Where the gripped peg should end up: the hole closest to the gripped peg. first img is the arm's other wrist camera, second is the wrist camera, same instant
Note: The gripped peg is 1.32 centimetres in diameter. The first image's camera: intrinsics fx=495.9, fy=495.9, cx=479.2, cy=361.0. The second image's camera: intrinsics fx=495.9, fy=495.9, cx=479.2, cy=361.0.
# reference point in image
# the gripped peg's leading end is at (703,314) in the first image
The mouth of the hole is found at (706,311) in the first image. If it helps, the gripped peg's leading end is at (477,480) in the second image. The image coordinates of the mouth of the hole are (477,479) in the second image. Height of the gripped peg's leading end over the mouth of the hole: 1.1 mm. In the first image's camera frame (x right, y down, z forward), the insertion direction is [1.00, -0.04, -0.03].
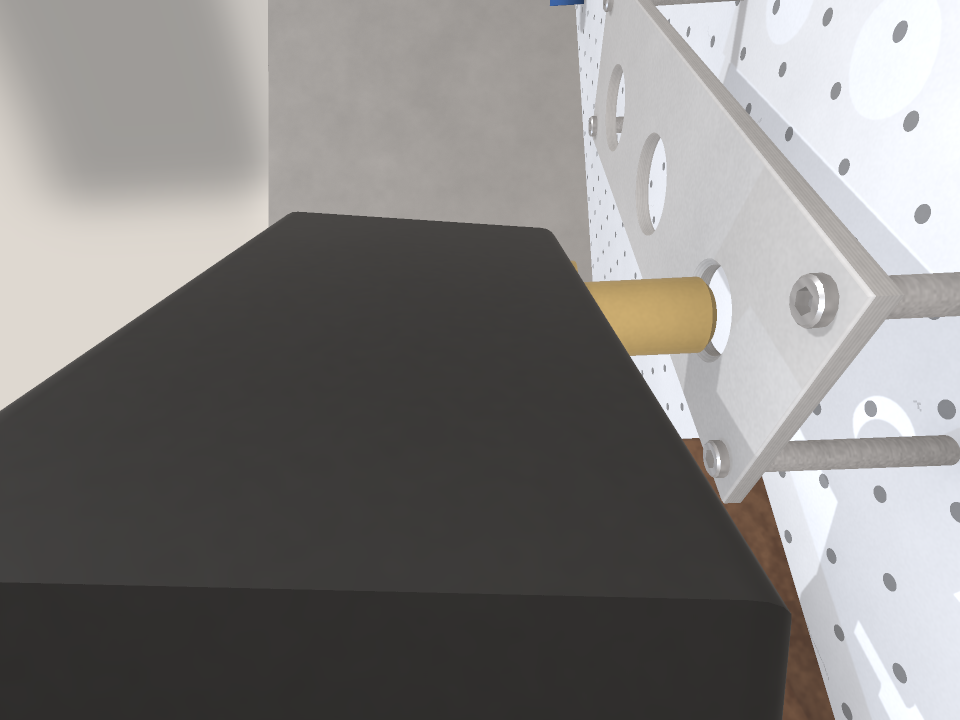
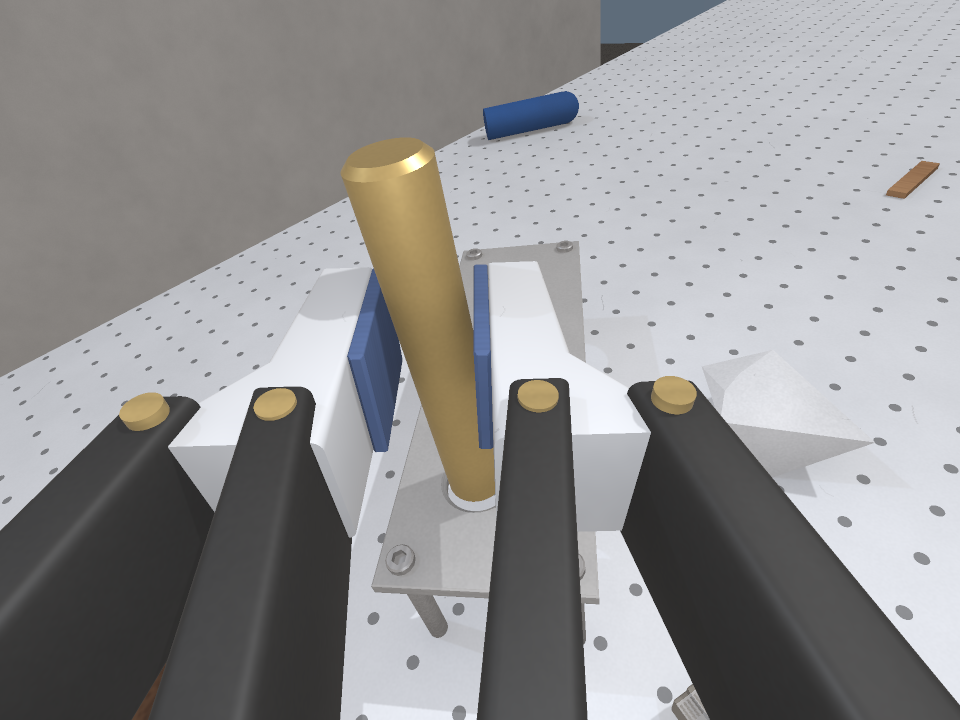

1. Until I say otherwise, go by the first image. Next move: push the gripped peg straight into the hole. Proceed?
Yes. It's lined up and straight, so guide it straight in.
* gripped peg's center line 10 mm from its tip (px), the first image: (645,317)
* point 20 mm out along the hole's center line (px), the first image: (592,316)
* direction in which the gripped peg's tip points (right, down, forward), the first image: [1.00, -0.05, -0.02]
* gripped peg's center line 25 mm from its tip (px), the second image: (457,410)
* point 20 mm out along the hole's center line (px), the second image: (462,425)
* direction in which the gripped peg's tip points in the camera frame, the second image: [0.16, 0.73, 0.66]
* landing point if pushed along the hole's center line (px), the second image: (478,482)
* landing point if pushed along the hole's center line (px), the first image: (709,314)
